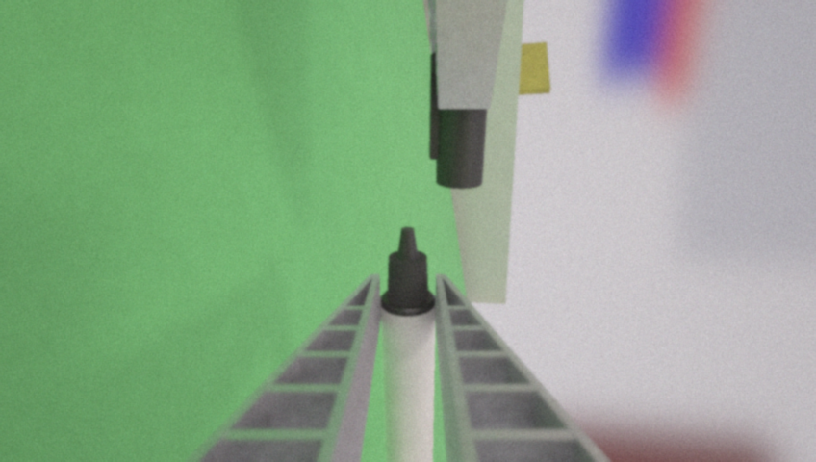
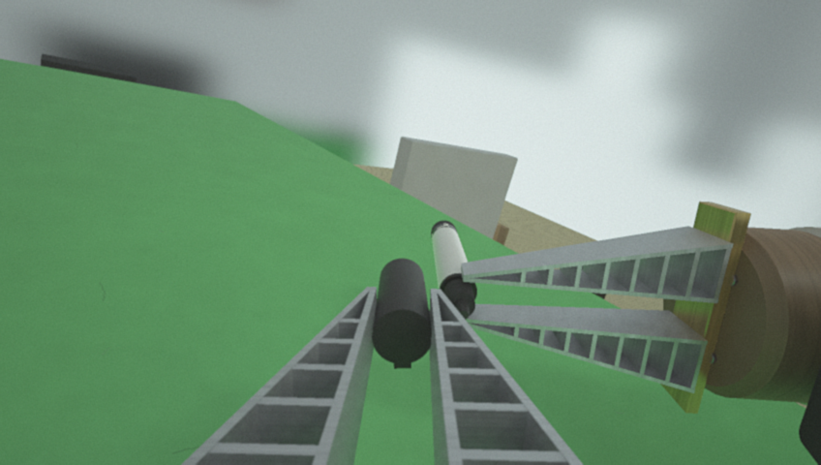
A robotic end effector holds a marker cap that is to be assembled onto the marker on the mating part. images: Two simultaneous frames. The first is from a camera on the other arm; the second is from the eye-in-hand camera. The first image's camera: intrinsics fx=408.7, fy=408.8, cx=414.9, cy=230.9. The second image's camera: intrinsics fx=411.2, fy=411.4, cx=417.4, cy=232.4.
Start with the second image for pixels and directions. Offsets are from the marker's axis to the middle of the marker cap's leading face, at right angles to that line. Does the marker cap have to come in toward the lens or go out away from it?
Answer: out
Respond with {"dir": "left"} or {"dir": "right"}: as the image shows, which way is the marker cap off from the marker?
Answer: {"dir": "left"}
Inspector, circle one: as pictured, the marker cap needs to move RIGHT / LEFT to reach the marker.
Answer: Right
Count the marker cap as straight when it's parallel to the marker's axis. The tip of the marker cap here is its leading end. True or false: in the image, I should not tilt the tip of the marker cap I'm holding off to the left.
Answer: True
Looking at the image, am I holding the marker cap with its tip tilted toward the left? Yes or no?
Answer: Yes
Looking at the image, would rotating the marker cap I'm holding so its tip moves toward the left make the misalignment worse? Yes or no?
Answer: Yes
